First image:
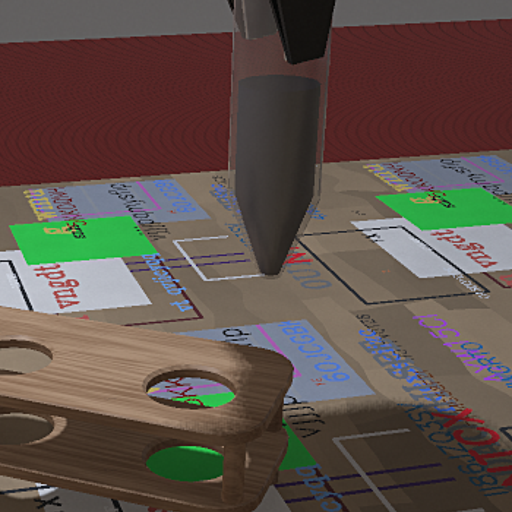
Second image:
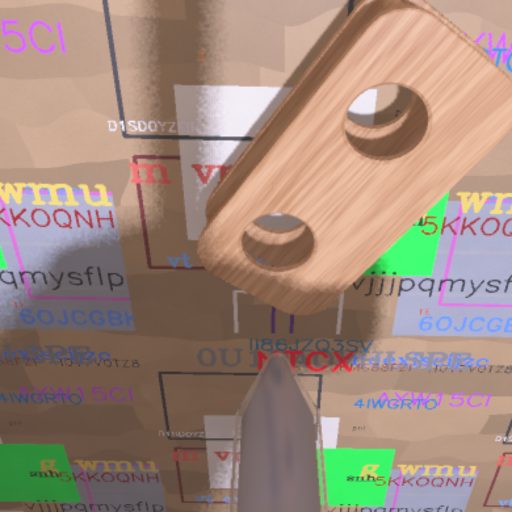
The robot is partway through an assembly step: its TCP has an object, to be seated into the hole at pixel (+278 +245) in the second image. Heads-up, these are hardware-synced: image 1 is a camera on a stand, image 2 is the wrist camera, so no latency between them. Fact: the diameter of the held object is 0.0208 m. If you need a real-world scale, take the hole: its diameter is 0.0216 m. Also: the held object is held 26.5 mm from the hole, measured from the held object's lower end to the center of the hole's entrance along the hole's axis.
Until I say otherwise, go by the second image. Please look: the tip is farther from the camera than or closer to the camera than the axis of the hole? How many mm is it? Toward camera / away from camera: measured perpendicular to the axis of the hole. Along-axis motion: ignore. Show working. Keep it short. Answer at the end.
The second image: tip at (277, 359), hole at (278, 245)
The first image: tip at (269, 275), hole at (191, 386)
Let g be the gap along the axis, d the offset away from the second image's camera, and s the offset to the right in the second image
s ≈ 0.5 mm
In the second image it looks 30.7 mm out along the axis: 0.61 g + 0.79 d = 30.7
In the first image it looks 26.3 mm out along the axis: 0.89 g + 0.14 d + 0.44 s = 26.3
Solving: g = 26.4 mm, d = 18.5 mm
Final answer: Farther, 18.5 mm
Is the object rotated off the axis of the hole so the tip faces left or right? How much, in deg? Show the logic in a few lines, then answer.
Tip at (277, 359)
30 mm back along its center line: (278, 462)
If it were straight, that would be at (275, 462)
The difference has a component of 3.5 px right
At about 4.41 px/mm, that's 3.5 / 4.41 = 0.8 mm
Its rear end leans asin(0.8 / 30) = 2° that way, so its tip points left
Final answer: Left, 2°
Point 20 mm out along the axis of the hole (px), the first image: (193, 309)
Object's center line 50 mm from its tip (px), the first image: (280, 55)
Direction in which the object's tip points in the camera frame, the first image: [0.01, 0.90, 0.43]
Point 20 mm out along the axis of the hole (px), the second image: (276, 292)
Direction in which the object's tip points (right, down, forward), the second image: [-0.03, -0.54, 0.84]
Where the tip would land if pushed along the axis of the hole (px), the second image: (278, 292)
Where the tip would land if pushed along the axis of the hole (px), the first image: (263, 377)
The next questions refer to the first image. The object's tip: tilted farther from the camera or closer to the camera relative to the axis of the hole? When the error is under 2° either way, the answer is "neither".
neither
